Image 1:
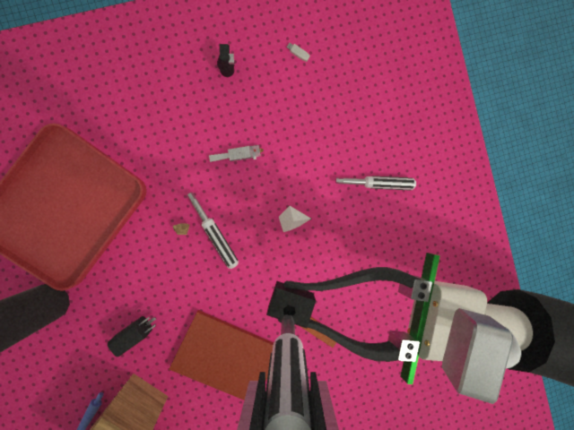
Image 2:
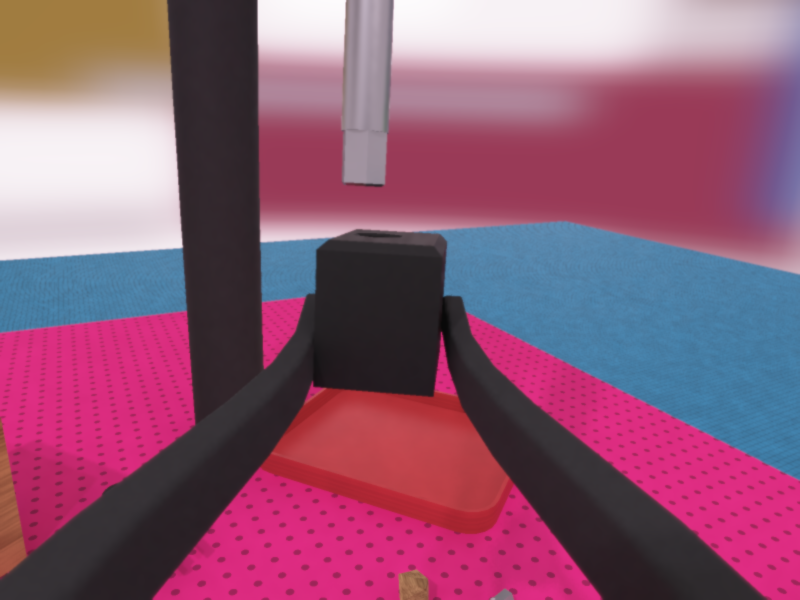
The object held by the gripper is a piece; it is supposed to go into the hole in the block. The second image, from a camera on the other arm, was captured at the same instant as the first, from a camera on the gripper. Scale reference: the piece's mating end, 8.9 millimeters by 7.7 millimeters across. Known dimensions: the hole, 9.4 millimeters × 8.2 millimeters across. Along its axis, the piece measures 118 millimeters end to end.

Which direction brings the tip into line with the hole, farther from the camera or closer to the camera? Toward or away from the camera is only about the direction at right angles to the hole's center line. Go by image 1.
closer
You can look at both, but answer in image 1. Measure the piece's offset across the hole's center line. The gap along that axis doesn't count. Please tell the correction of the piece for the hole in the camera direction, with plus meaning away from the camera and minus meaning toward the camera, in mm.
-3 mm
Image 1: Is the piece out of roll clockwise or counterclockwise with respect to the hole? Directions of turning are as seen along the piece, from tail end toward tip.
counterclockwise
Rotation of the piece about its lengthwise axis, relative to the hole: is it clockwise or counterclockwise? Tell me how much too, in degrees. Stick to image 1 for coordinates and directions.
17 deg counterclockwise
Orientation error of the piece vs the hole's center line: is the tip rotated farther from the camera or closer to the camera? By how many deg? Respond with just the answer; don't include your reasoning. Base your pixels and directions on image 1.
0 deg
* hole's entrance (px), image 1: (289, 311)
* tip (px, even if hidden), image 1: (287, 320)
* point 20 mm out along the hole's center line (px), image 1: (289, 321)
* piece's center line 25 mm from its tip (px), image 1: (287, 334)
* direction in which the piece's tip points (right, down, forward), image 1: [0.00, 0.00, 1.00]
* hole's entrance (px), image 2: (378, 235)
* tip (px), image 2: (362, 186)
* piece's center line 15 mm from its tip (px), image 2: (366, 104)
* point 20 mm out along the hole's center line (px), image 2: (382, 128)
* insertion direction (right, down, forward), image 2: [-0.05, 0.98, 0.19]
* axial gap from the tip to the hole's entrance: 9 mm
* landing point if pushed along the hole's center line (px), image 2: (361, 234)
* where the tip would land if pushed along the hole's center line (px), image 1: (287, 316)
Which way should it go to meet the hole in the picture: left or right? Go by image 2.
Right
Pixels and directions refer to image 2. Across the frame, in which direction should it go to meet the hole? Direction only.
right
